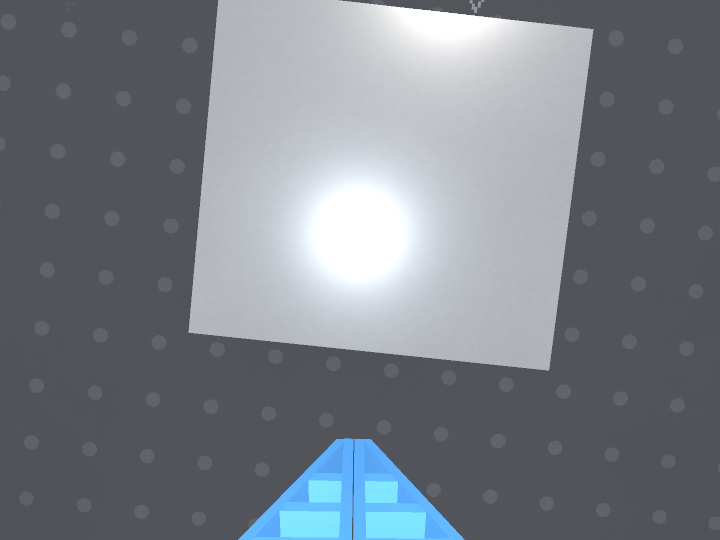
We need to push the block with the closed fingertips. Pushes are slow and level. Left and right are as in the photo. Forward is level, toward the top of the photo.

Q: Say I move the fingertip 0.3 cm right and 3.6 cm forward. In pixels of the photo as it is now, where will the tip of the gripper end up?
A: [368, 278]

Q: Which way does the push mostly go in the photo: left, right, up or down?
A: up

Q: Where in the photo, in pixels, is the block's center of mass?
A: [377, 201]

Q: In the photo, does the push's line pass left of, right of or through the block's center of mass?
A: Through it

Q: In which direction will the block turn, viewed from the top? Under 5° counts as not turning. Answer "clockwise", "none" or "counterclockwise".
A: none
